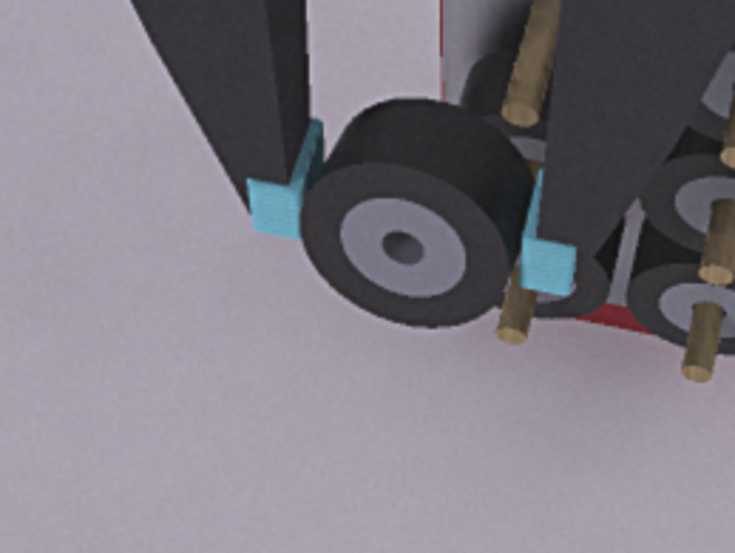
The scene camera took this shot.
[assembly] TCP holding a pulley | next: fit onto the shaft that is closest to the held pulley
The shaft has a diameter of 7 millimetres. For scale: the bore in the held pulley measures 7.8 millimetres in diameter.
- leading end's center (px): (437, 177)
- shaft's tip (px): (519, 114)
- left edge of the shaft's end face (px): (501, 109)
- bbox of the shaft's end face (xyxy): [501, 103, 537, 126]
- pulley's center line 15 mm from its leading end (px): (410, 233)
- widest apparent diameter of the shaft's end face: 37 px
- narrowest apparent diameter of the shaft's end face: 21 px
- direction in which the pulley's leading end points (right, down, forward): [0.21, -0.54, 0.81]
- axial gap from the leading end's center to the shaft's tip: 16 mm
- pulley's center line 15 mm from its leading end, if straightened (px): (415, 247)
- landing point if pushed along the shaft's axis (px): (460, 107)

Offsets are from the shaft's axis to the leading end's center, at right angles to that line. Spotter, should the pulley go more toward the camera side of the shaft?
Yes

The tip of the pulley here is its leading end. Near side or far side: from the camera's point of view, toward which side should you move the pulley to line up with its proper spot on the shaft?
Near side

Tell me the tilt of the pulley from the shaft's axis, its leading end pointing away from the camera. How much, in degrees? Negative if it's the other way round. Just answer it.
13

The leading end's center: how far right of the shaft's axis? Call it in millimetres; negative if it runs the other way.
-11

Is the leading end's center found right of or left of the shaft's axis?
left

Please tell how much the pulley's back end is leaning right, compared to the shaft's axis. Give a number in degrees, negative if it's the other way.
-6

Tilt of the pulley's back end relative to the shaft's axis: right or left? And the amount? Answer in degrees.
left, 6°
